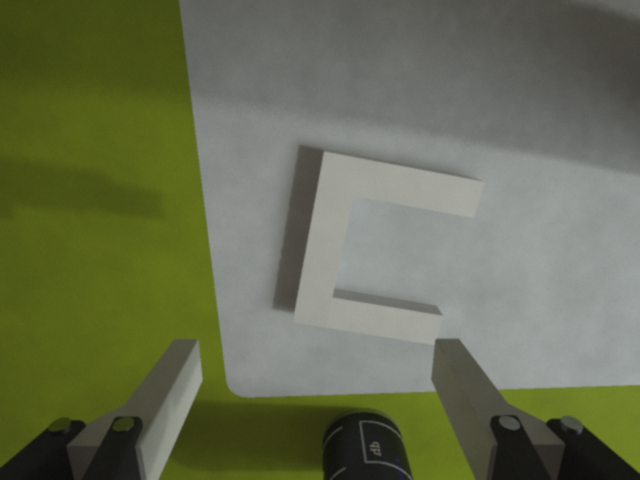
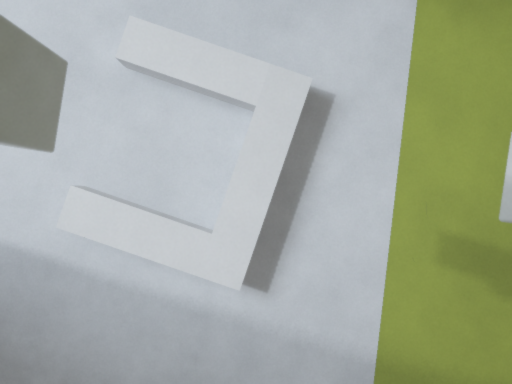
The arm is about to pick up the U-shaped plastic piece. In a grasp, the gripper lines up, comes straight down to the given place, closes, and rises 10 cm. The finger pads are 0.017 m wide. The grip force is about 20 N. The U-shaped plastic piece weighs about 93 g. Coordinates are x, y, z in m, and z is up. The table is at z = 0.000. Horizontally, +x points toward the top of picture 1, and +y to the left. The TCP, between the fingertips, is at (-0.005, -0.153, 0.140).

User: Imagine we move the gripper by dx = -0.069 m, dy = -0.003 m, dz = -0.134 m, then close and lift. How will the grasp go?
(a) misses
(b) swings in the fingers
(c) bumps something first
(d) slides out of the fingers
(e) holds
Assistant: c

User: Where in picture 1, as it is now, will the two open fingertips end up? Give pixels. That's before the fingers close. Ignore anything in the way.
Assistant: (265, 332) and (376, 332)

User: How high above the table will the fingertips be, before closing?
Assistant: 0.007 m
